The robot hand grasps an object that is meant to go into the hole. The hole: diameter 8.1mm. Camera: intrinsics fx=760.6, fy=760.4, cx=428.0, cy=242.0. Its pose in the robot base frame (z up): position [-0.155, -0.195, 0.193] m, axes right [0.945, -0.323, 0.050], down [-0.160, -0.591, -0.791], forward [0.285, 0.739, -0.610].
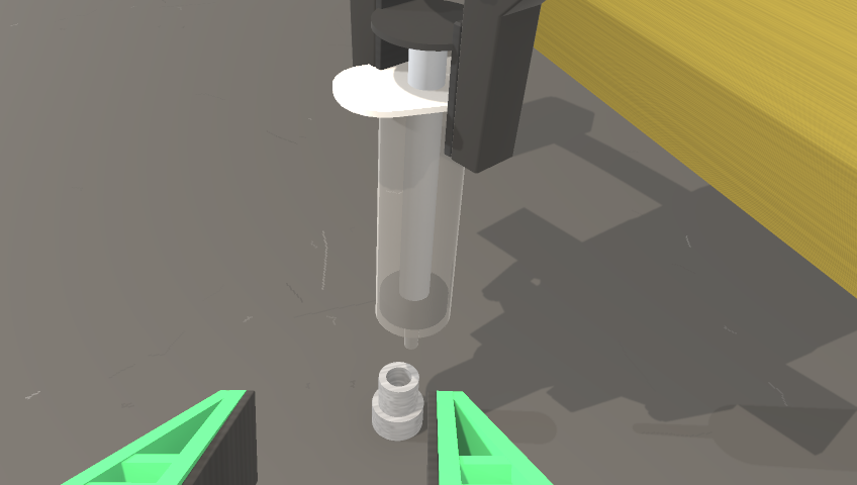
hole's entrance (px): [399, 376]
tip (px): [411, 344]
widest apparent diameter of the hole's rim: 26 px
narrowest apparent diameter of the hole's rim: 19 px
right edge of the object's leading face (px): [417, 344]
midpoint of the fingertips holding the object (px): [429, 127]
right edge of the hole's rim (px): [411, 377]
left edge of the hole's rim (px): [386, 376]
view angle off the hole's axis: 42°
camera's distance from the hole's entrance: 24.2 cm
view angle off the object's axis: 44°
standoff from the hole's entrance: 12.8 mm
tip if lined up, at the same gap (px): [400, 347]
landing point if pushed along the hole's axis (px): [409, 373]

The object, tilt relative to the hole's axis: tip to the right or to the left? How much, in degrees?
0°

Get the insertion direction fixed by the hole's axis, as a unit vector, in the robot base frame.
[0.00, 0.00, -1.00]

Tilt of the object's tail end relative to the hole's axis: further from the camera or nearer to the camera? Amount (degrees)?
0°

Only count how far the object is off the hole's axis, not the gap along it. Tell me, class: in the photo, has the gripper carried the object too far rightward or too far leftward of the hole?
It has carried it too far rightward.

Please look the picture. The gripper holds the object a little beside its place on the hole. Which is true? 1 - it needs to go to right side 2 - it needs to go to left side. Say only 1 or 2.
2

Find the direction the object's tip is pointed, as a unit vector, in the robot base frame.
[0.00, 0.01, -1.00]

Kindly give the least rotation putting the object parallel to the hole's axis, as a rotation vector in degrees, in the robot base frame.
[0, 0, 0]

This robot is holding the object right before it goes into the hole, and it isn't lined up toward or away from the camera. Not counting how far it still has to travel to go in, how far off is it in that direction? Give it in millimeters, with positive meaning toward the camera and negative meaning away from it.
-1.5 mm

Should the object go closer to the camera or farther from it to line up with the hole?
Closer

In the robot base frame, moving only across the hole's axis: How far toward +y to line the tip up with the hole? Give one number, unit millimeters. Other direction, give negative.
-0.4
